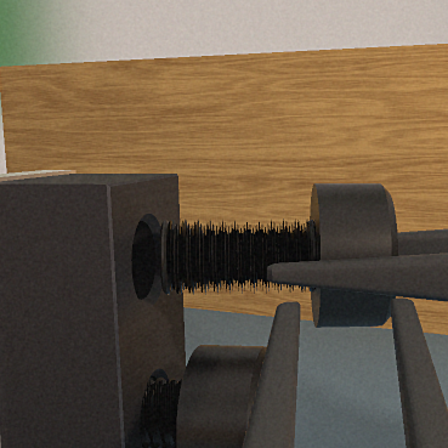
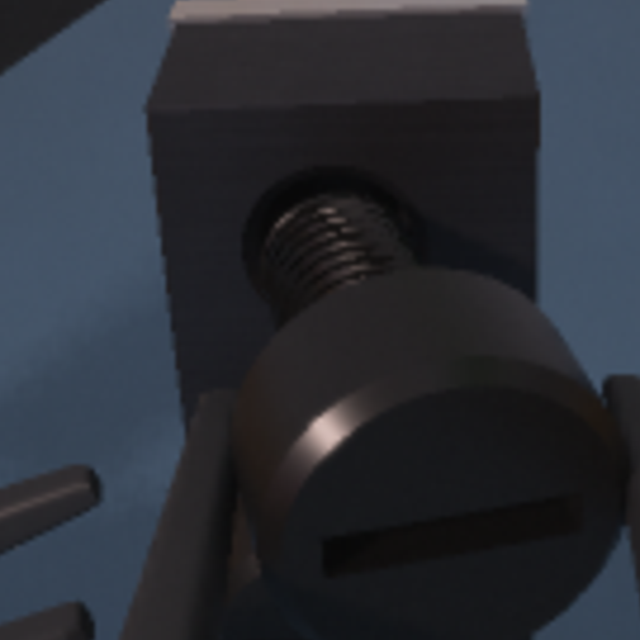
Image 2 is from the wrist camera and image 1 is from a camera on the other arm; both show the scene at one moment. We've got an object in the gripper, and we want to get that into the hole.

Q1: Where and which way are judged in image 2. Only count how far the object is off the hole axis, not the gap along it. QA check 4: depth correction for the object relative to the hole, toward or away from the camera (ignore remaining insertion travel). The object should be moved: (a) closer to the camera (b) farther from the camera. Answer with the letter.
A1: b

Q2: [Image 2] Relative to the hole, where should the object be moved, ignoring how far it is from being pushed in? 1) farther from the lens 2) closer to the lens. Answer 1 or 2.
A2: 1

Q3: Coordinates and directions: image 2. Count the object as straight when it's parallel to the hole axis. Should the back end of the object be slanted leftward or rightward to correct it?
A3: It should be slanted leftward.
